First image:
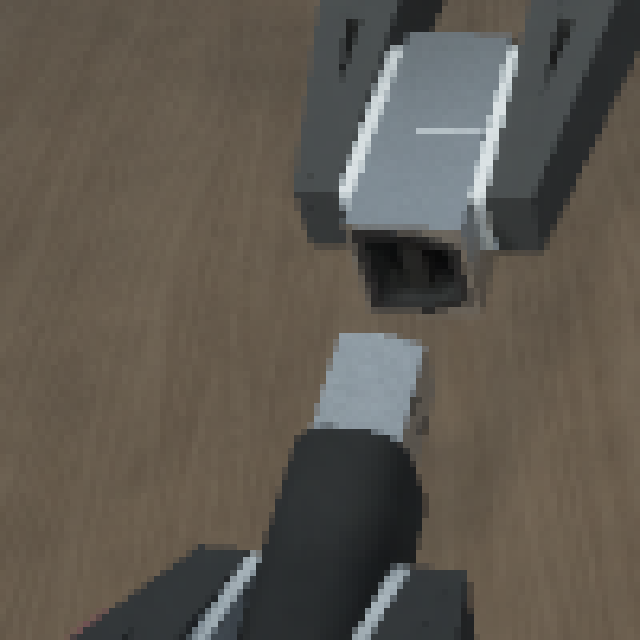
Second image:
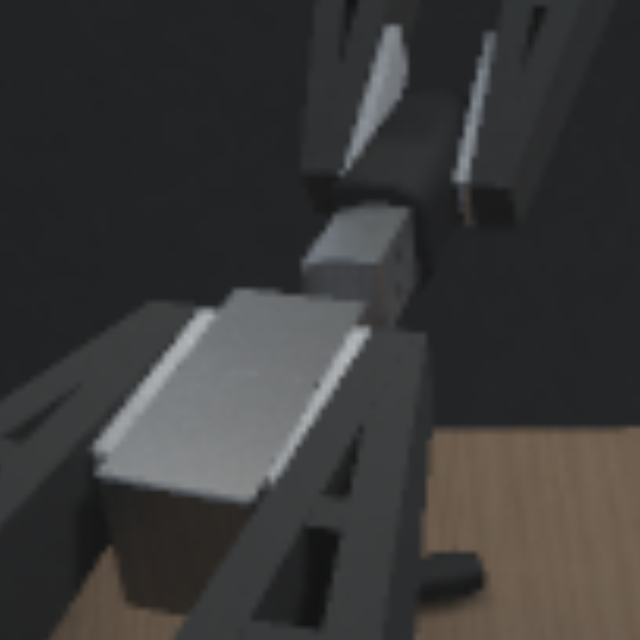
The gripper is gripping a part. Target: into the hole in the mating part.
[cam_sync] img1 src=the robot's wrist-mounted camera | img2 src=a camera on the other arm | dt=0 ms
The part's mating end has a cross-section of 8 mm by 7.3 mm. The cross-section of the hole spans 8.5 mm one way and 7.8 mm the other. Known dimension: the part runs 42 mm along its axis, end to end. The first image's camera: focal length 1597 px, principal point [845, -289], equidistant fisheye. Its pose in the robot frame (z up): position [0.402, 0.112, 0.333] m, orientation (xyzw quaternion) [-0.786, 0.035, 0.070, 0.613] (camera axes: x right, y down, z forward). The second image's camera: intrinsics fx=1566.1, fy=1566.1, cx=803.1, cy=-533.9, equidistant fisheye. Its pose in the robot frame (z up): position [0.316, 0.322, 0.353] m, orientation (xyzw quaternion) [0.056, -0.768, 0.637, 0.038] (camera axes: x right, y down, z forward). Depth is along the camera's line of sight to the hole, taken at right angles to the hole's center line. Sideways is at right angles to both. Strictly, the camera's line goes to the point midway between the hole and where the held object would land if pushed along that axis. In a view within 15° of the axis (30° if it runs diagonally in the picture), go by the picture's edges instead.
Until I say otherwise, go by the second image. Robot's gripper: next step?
It's lined up and straight, so guide it straight in.
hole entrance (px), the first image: [413, 272]
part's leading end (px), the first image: [390, 362]
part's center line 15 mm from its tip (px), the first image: [354, 498]
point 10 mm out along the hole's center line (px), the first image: [391, 353]
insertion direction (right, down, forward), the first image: [0.00, -0.45, 0.89]
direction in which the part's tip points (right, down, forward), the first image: [0.00, -0.45, 0.89]
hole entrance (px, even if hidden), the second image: [308, 357]
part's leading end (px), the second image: [342, 297]
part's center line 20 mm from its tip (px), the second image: [398, 206]
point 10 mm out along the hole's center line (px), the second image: [341, 302]
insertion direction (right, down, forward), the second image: [-0.01, -0.03, -1.00]
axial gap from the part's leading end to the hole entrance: 11.0 mm
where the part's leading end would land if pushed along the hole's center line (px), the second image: [305, 356]
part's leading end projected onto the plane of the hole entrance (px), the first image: [415, 272]
